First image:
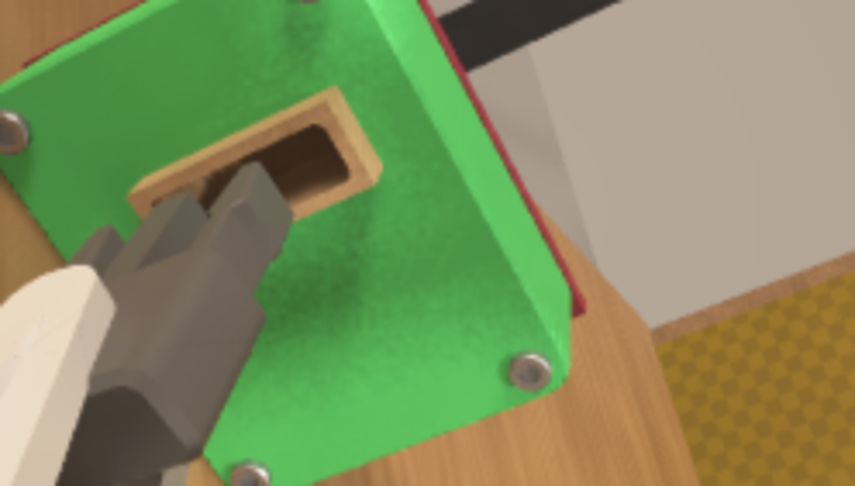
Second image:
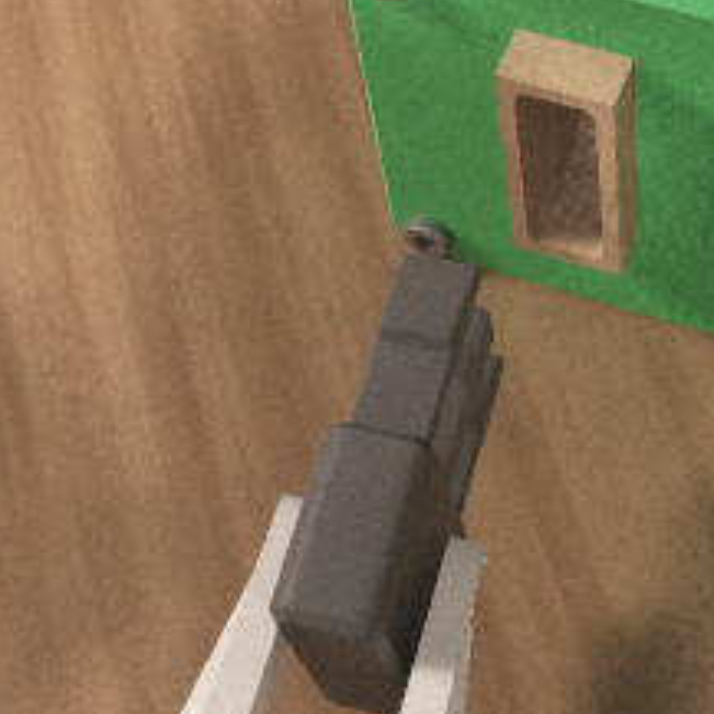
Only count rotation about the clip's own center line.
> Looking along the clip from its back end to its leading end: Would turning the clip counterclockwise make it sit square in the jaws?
no
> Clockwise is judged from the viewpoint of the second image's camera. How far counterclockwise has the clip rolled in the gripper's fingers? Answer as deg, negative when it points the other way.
10
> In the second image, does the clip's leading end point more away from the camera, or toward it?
away
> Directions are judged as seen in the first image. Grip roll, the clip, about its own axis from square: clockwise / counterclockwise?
counterclockwise
